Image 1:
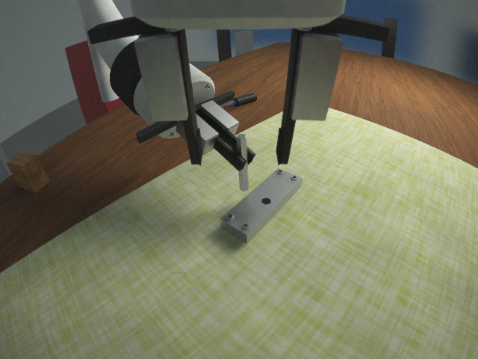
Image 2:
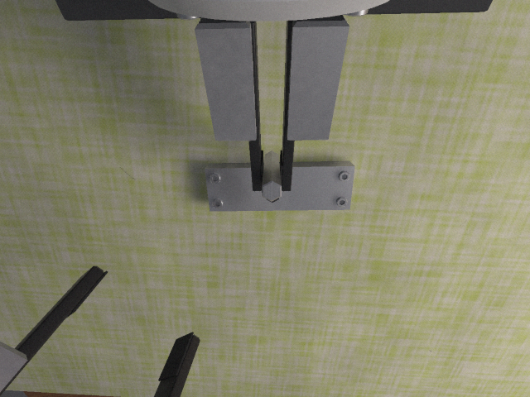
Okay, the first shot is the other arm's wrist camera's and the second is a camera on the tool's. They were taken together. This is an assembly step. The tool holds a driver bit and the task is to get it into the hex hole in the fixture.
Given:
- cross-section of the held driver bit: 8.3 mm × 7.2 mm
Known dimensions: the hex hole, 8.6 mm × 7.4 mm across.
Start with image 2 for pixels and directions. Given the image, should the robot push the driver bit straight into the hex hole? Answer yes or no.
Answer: No. Move the driver bit 22.9 mm farther from the camera. Then slide it straight in.

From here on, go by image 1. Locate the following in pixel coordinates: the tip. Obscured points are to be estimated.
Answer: (244, 188)

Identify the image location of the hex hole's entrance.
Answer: (266, 201)

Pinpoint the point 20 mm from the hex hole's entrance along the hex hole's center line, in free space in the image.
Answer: (266, 182)

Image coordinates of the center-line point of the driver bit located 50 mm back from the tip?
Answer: (241, 136)

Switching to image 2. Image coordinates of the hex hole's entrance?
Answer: (272, 196)

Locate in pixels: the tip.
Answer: (271, 157)

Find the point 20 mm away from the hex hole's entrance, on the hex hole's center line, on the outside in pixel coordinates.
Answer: (272, 210)

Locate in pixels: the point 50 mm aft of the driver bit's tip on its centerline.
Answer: (271, 190)

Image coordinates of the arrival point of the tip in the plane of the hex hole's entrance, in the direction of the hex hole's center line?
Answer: (271, 157)

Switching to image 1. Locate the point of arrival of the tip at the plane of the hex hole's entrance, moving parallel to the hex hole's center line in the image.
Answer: (244, 190)
